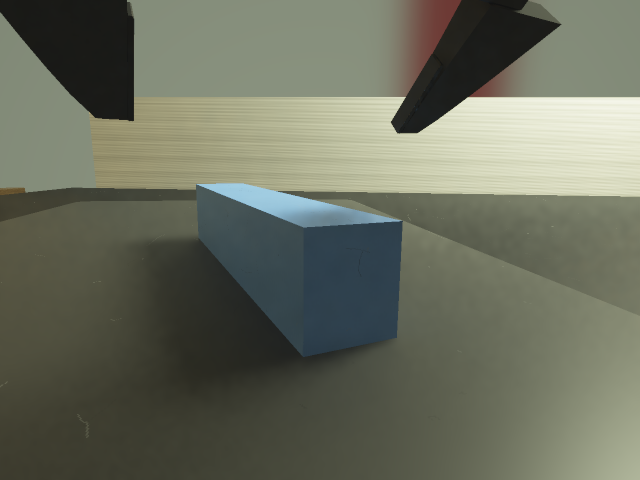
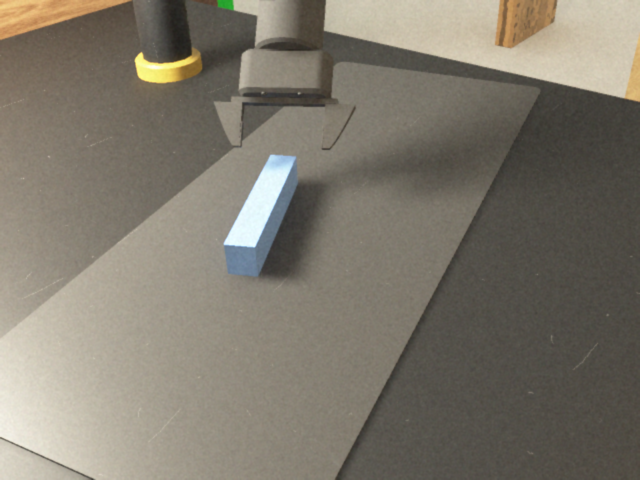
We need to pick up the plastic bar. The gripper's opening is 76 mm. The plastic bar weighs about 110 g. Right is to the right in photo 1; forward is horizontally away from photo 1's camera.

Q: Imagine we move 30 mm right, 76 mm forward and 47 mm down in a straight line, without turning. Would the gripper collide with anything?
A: Yes
